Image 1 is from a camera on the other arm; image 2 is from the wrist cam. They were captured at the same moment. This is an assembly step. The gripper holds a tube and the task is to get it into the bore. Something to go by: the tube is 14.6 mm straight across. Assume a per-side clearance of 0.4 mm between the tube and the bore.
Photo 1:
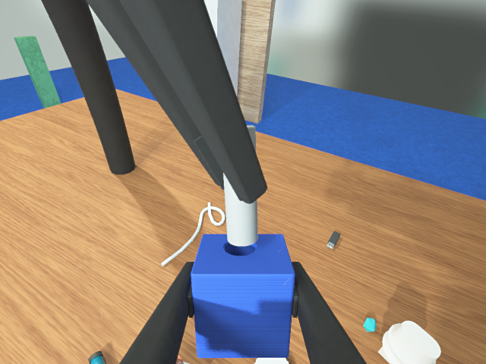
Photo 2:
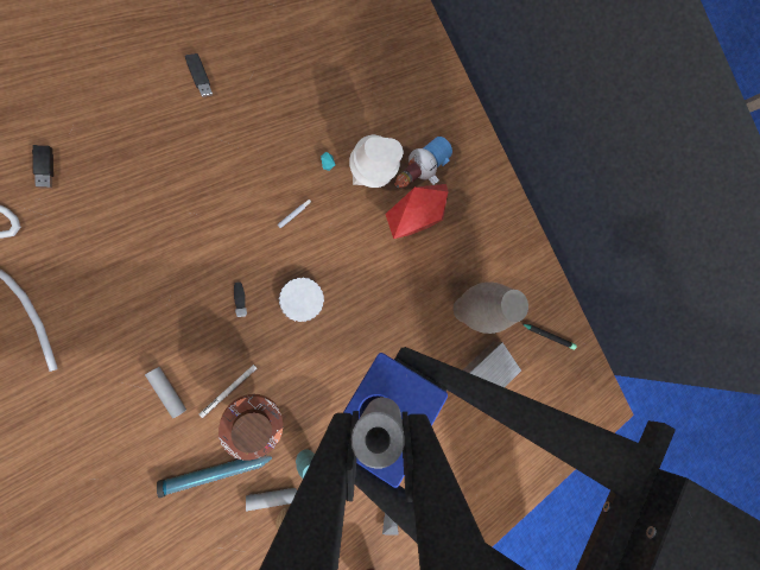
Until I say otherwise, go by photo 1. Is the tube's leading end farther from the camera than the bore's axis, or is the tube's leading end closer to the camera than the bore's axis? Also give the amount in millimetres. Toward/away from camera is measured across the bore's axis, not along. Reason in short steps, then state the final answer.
Tip at (242, 238), bore at (240, 246)
Gap along the axis ≈ 5.6 mm
Pushed straight in, it lands at (242, 248)
Its miss has a component of 2.2 px closer to the camera
Scale that way ≈ 1.13 px/mm
Offset = 2.2 / 1.13 = 1.9 mm
Answer: Closer, 1.9 mm
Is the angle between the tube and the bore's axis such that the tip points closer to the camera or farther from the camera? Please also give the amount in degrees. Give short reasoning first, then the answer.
If it were straight, the tube would be seen about 60° from end-on
It's seen about 61° from end-on
Its tail end leans 61 - 60 = 1° farther from the camera, so its tip points closer to the camera
Answer: Closer, 1 degree
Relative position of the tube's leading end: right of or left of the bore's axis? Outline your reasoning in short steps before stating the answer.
Tip at (242, 238), bore at (240, 246)
Gap along the axis ≈ 5.6 mm
Pushed straight in, it lands at (242, 248)
Its miss has a component of 2.6 px right
Scale that way ≈ 2.05 px/mm
Offset = 2.6 / 2.05 = 1.3 mm
Answer: Right
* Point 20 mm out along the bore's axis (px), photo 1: (240, 208)
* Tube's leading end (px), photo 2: (382, 416)
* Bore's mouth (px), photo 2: (377, 414)
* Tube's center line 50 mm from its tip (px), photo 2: (378, 438)
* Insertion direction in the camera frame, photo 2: [0.00, 0.22, 0.97]
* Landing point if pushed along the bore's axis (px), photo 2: (382, 414)
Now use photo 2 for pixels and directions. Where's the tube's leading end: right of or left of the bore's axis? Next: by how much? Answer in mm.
Right, 2.3 mm
